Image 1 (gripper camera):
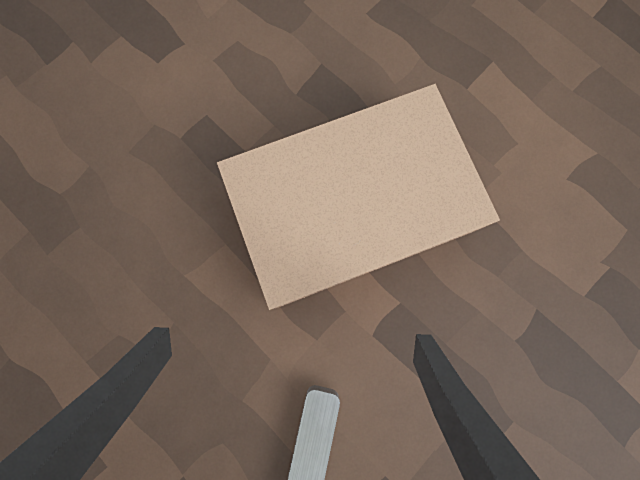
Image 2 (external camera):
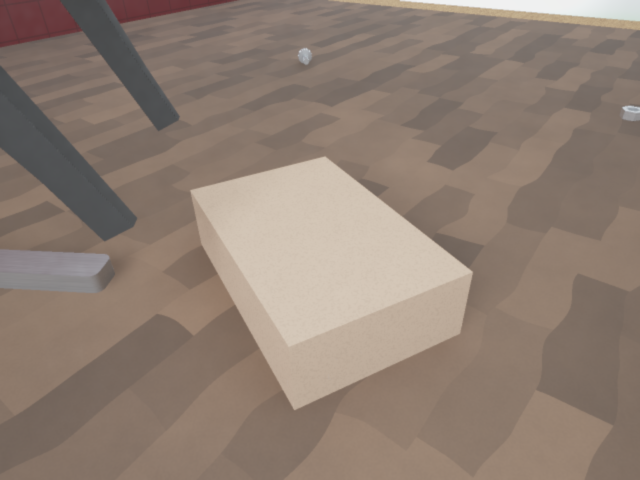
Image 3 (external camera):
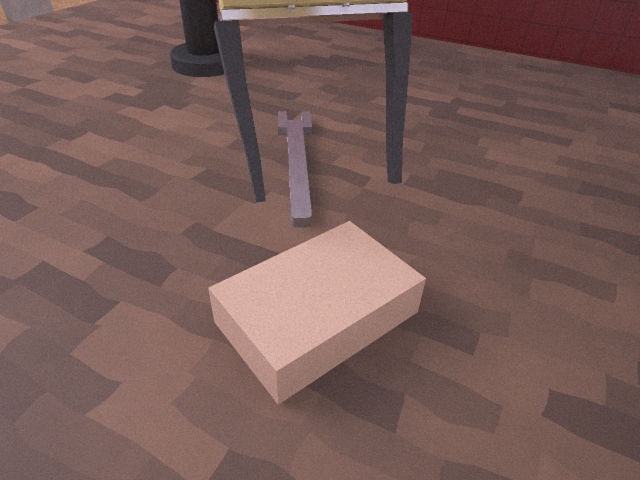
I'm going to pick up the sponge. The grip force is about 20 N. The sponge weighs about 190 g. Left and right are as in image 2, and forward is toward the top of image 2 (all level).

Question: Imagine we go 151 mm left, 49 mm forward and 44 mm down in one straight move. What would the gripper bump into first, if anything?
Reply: The wrench
